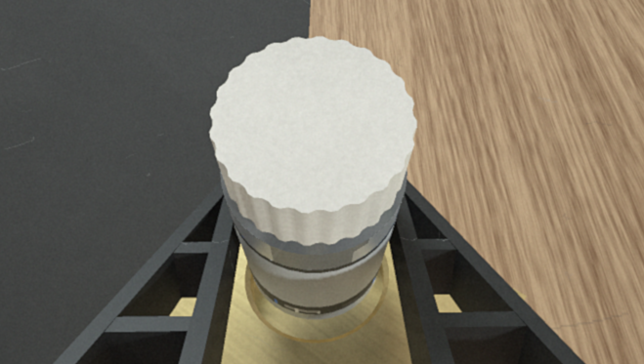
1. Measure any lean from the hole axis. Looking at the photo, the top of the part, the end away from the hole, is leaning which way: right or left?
right
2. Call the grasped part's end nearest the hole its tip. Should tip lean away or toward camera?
toward
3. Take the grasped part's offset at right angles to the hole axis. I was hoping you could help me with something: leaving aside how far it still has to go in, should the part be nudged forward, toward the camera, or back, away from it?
forward
